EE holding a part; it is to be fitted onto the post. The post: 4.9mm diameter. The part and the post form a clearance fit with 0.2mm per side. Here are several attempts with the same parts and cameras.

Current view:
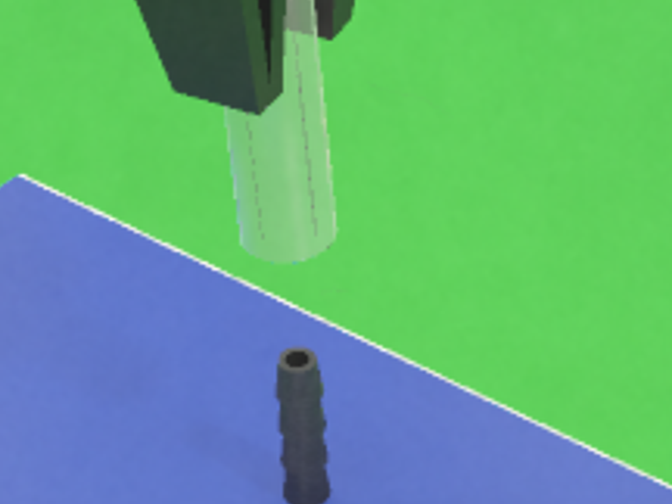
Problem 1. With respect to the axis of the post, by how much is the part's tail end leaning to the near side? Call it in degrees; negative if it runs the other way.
-3
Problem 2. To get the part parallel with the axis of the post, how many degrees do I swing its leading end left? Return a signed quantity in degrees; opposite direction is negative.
2

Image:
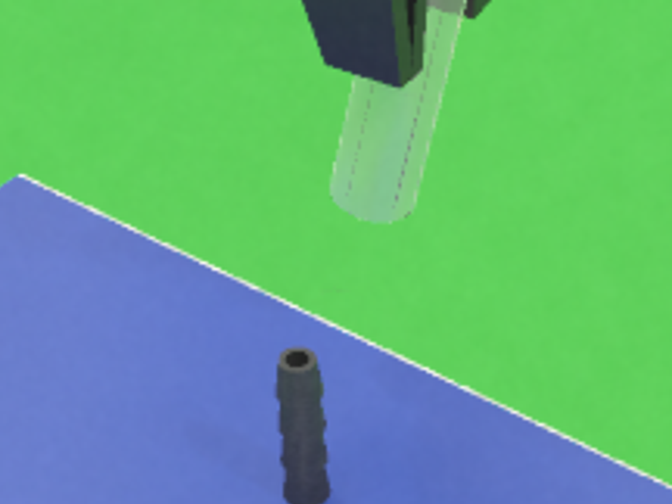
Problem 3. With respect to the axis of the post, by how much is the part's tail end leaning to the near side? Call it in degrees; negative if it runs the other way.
-1
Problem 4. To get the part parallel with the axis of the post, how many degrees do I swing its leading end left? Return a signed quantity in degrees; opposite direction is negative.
-13

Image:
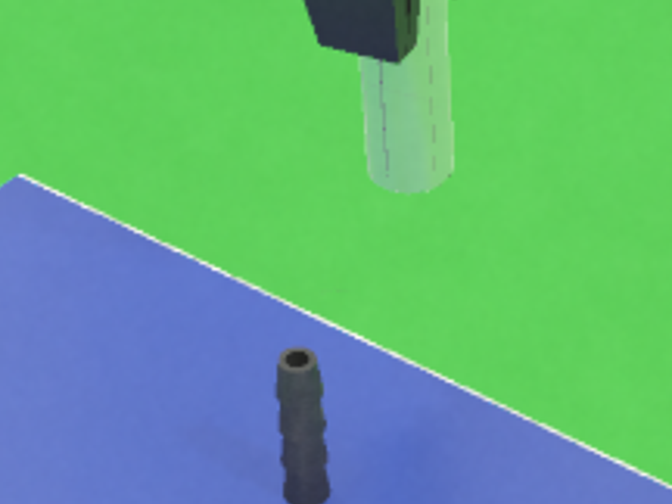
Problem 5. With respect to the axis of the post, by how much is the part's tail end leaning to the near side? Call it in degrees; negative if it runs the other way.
1
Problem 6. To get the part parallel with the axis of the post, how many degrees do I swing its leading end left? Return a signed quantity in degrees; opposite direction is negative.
1

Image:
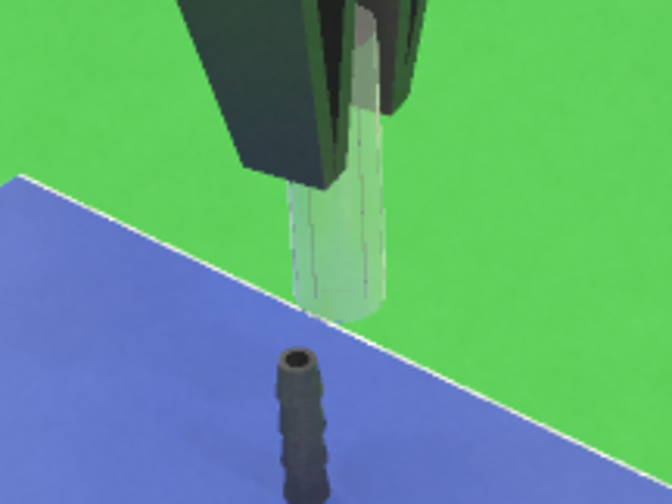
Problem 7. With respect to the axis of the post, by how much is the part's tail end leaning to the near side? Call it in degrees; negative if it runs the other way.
0
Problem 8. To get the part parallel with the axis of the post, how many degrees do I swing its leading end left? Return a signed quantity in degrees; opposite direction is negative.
0

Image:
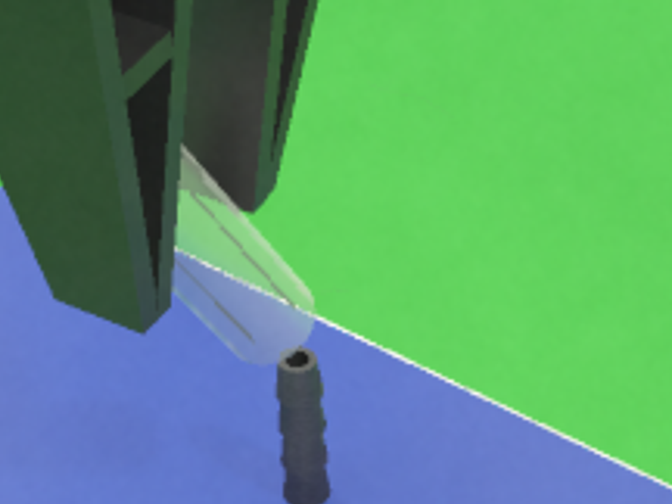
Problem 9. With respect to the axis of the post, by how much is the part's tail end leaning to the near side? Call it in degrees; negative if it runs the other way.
24
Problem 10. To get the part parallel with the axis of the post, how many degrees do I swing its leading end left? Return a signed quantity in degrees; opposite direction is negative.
19

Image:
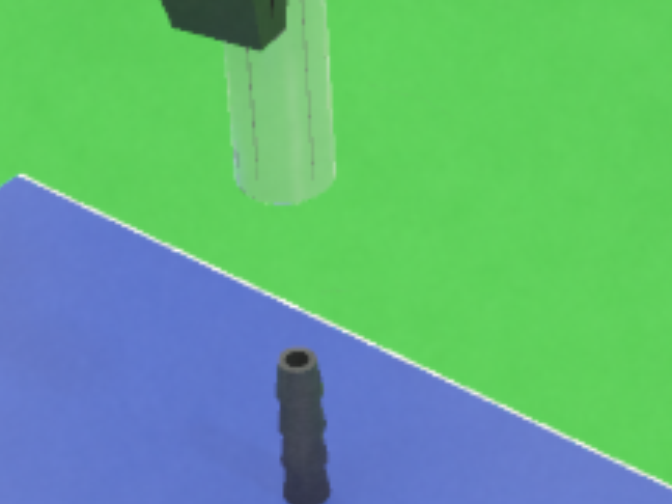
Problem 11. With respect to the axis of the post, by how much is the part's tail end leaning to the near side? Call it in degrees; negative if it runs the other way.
0
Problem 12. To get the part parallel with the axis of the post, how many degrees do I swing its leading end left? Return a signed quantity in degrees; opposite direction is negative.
0

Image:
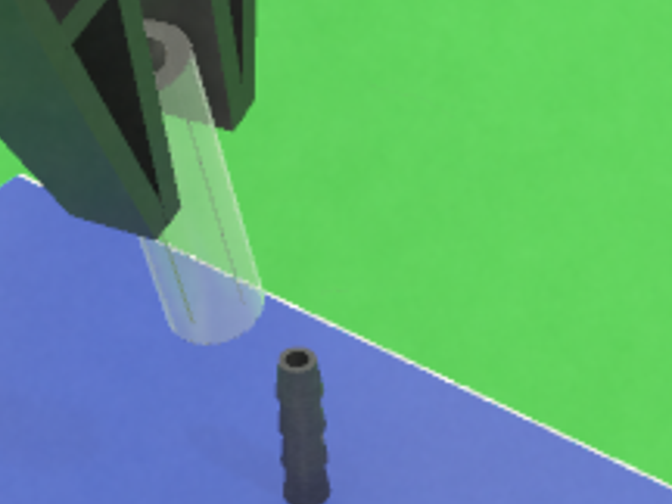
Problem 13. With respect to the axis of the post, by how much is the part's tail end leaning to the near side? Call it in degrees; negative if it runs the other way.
9
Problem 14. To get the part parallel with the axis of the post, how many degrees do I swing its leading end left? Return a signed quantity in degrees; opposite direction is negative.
8

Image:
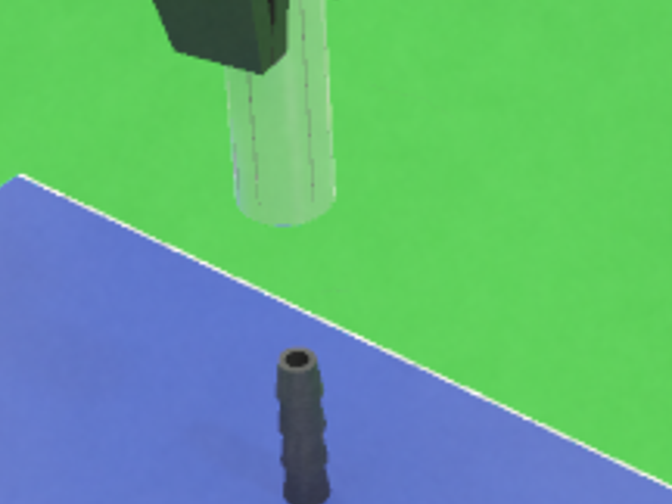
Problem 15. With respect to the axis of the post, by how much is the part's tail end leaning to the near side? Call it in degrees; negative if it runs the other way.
0
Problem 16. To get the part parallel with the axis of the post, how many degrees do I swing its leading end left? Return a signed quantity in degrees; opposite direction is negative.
0
